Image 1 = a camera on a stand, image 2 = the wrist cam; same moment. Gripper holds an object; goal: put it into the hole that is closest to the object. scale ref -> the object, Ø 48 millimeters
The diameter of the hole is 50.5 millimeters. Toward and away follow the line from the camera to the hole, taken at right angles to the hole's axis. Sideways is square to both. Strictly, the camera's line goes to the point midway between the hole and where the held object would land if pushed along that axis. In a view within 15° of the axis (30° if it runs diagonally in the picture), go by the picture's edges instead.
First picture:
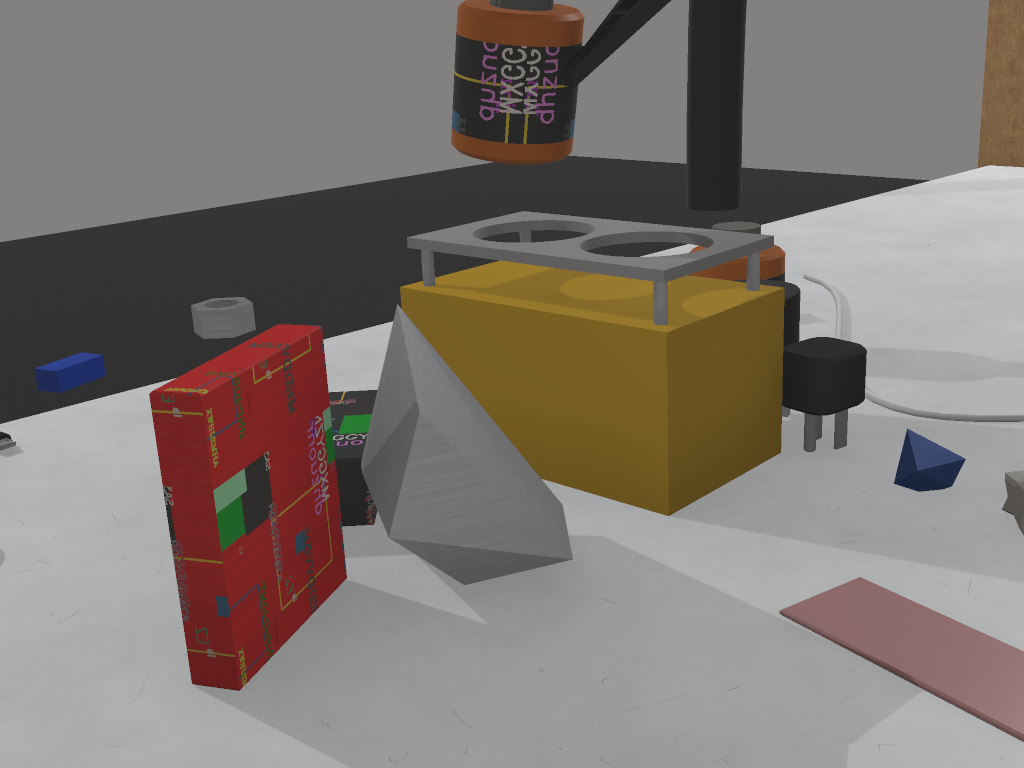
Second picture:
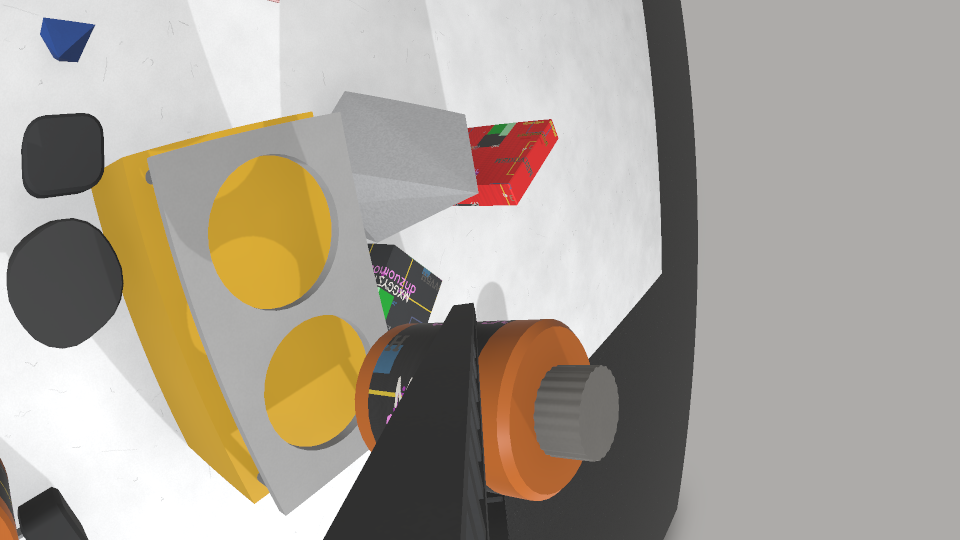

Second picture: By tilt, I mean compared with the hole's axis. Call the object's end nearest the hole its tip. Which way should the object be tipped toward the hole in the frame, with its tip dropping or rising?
rising

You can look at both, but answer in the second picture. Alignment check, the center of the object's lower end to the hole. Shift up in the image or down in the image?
Down

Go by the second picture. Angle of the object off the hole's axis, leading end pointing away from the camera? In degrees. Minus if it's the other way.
+6

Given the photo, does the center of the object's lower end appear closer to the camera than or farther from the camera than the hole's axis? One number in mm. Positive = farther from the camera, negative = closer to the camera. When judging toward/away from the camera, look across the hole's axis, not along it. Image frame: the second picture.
+7.7

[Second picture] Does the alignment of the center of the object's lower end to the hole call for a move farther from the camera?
No
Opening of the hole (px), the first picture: x=533, y=230
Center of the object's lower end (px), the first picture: x=511, y=150
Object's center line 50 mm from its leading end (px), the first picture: x=520, y=19
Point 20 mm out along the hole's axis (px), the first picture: x=531, y=181
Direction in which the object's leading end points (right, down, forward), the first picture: [-0.07, 0.91, 0.41]
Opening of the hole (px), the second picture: x=324, y=384
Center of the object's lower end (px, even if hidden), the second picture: x=409, y=396
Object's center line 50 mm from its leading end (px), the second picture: x=542, y=409
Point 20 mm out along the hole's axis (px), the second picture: x=360, y=398
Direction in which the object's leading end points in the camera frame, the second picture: [-0.78, 0.09, 0.61]
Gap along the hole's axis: 33.6 mm
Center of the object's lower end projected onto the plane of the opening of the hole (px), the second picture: x=344, y=375
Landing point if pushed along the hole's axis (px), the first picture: x=515, y=234

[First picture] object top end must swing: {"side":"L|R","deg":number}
{"side":"L","deg":7}

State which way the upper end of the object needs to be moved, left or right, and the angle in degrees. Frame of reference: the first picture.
Left, 7 degrees

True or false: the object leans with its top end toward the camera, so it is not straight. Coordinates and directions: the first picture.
True

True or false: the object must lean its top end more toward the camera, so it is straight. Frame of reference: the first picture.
False
